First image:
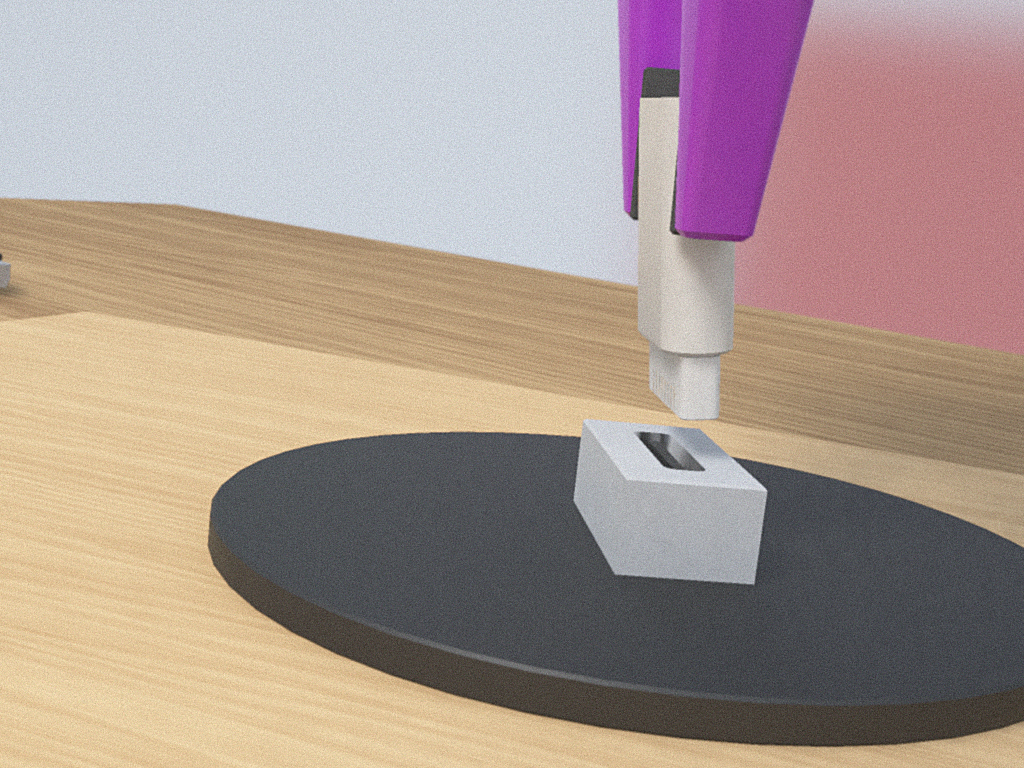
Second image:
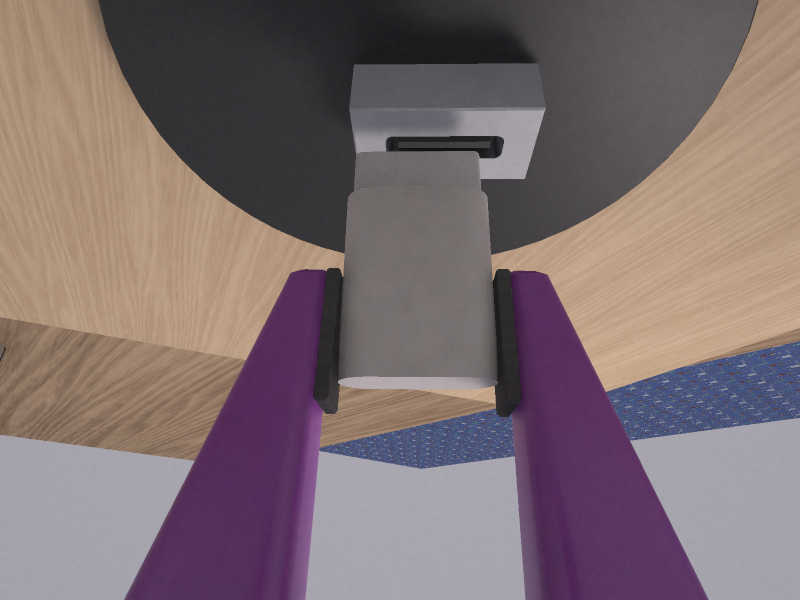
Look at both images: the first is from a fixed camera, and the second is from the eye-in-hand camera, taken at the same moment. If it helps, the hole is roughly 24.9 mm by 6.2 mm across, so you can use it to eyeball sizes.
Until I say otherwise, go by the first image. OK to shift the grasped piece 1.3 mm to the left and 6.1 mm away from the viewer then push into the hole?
No. That move goes the wrong way. Swing the grasped piece's rear end 7 degrees to the right and 2 degrees away from the viewer, pivoting on its leading end. Shift the grasped piece 1.3 mm to the left and 6.1 mm toward the viewer. Then push it straight in.

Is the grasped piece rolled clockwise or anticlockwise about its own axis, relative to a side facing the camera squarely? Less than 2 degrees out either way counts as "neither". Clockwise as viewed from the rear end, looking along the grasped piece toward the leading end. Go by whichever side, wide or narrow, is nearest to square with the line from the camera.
anticlockwise

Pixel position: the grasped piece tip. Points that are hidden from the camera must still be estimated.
(682, 403)

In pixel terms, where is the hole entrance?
(667, 450)

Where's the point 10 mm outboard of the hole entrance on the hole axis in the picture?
(676, 384)

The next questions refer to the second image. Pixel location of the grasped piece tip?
(417, 160)

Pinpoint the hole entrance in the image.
(444, 147)

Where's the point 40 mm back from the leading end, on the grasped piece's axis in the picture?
(417, 352)

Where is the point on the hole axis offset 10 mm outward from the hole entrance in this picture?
(445, 183)

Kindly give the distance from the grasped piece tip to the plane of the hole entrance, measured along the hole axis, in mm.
6.3 mm

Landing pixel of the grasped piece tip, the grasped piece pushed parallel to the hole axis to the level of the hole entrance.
(417, 137)

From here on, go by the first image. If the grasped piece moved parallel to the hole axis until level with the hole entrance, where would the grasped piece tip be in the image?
(677, 443)
